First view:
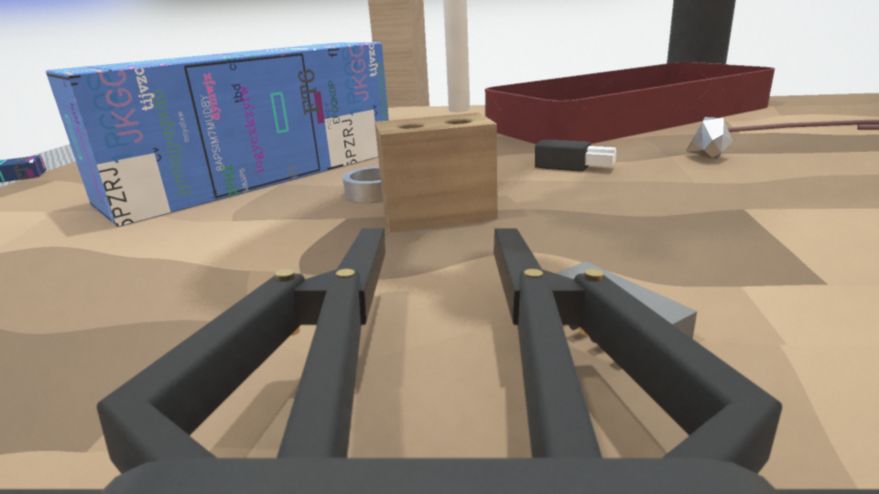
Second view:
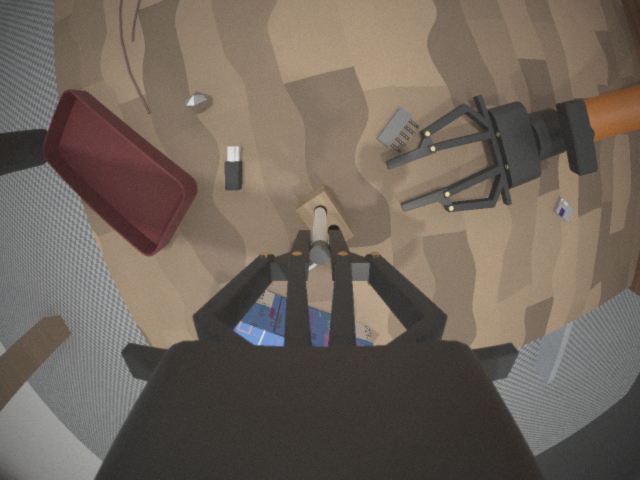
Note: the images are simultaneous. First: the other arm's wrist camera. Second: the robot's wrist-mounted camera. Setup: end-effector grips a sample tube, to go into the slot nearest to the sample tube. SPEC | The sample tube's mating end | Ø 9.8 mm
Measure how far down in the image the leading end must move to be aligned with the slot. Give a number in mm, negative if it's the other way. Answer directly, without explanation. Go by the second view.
0.3
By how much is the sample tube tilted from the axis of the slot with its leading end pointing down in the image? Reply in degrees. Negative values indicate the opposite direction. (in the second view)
0
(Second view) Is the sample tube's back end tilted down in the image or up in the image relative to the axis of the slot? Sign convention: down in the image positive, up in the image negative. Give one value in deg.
0
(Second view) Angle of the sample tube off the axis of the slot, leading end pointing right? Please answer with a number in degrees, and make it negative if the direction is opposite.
0
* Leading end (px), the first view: (459, 110)
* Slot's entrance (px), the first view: (458, 121)
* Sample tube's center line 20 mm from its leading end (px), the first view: (457, 62)
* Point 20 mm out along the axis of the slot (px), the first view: (456, 74)
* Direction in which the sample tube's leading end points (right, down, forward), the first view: [0.06, 0.91, 0.41]
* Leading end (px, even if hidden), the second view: (320, 212)
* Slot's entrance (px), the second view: (320, 211)
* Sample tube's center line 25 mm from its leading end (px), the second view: (320, 220)
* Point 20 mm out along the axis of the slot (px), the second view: (320, 217)
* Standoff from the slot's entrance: 4.6 mm
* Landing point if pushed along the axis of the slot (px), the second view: (320, 211)
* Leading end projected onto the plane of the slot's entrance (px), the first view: (459, 121)
